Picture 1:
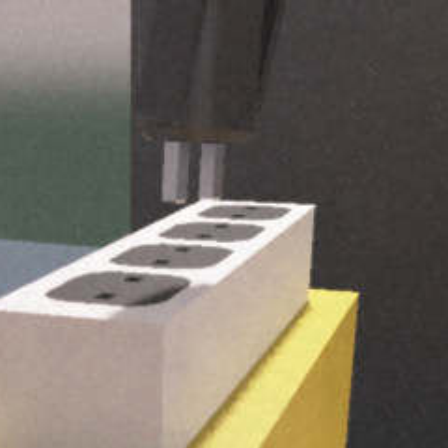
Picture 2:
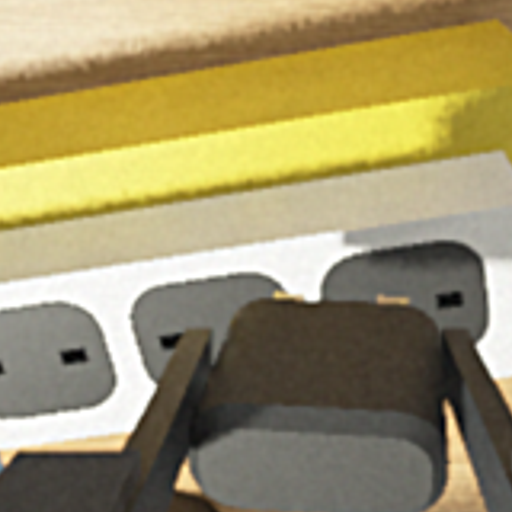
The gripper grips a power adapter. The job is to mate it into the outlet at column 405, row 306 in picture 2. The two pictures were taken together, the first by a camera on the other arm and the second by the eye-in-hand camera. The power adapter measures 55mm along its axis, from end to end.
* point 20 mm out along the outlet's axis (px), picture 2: (413, 350)
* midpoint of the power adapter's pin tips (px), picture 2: (341, 301)
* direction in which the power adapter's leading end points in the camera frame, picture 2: [0.09, -0.39, 0.92]
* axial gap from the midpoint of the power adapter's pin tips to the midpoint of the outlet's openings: 21.3 mm
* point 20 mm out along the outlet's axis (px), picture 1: (120, 210)
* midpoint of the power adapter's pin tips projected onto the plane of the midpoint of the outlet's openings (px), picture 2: (339, 259)

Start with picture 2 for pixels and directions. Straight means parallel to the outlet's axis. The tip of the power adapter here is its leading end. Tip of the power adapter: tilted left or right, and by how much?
Right by 5°

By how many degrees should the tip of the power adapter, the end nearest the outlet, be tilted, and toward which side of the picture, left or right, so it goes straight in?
5° to the left
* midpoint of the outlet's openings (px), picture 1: (120, 287)

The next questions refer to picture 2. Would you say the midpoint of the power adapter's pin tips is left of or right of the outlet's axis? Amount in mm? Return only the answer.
left, 14.6 mm

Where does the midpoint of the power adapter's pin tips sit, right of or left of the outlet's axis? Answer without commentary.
left
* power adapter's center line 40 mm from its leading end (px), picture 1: (202, 39)
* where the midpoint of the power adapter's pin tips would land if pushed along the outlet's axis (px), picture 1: (190, 281)
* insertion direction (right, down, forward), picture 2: [0.00, -0.39, 0.92]
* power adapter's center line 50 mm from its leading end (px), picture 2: (317, 454)

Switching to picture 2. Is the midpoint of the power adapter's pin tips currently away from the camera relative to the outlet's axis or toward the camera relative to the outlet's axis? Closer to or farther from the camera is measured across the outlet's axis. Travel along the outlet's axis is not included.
toward

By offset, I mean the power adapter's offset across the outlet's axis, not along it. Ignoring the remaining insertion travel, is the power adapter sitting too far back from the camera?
No.
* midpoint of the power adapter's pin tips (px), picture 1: (192, 201)

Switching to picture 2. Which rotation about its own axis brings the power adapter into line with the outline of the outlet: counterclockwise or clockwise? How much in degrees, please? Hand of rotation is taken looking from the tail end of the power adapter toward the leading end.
counterclockwise, 10°
